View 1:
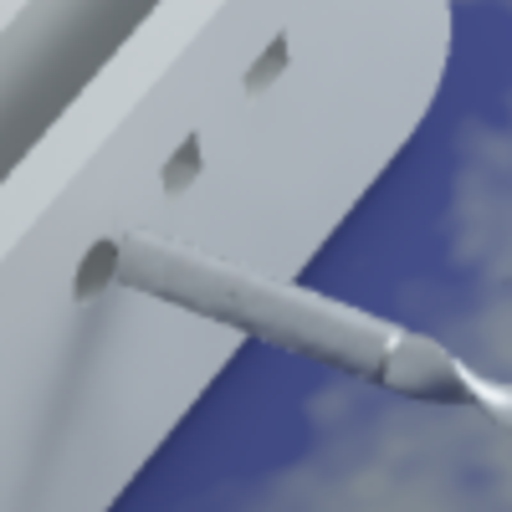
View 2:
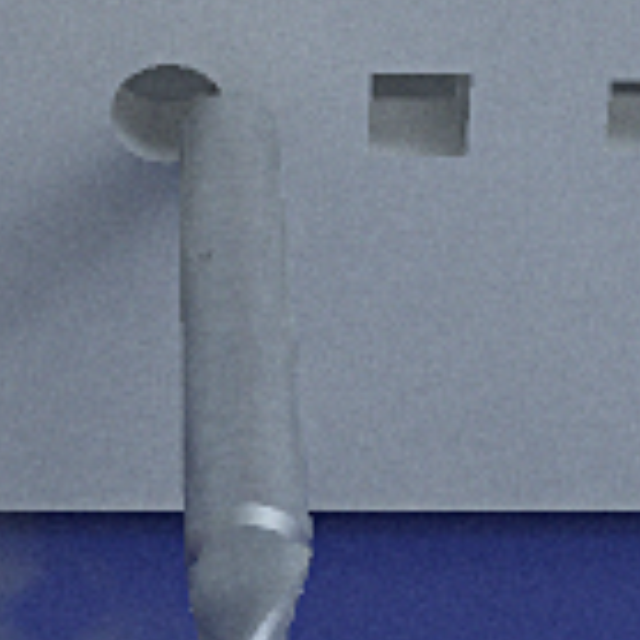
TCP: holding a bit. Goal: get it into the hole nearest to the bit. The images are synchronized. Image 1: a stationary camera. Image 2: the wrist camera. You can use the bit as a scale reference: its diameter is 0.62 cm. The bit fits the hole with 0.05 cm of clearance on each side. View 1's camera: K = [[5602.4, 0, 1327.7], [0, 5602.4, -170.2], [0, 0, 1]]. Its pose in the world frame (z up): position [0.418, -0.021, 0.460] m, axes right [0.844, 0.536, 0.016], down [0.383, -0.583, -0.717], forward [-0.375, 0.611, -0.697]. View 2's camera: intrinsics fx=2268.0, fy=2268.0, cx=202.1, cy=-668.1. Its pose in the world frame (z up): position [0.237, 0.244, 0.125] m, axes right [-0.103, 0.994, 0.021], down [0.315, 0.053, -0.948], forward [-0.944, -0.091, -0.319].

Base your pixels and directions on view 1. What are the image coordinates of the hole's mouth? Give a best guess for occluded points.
x=94, y=272
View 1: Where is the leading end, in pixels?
x=127, y=252
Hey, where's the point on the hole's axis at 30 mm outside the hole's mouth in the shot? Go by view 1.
x=348, y=373
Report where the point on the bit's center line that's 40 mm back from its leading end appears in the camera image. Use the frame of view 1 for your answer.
x=467, y=386
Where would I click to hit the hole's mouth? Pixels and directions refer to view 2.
x=168, y=114
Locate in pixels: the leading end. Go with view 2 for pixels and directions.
x=228, y=129
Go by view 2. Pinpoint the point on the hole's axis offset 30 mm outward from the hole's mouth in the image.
x=171, y=504
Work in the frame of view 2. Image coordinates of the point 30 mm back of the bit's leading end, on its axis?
x=246, y=528
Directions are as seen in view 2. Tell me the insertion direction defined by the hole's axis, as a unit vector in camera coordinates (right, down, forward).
[-0.02, -0.32, 0.95]
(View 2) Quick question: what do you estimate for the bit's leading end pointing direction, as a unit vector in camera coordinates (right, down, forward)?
[-0.02, -0.32, 0.95]
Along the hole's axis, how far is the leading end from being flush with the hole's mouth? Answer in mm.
1 mm
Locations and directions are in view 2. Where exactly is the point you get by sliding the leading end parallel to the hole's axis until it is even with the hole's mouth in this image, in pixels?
x=228, y=115
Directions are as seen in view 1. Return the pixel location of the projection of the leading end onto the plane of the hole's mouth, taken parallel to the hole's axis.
x=115, y=247
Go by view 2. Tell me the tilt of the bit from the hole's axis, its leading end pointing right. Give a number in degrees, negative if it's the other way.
0
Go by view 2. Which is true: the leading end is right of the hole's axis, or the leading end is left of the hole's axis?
Right
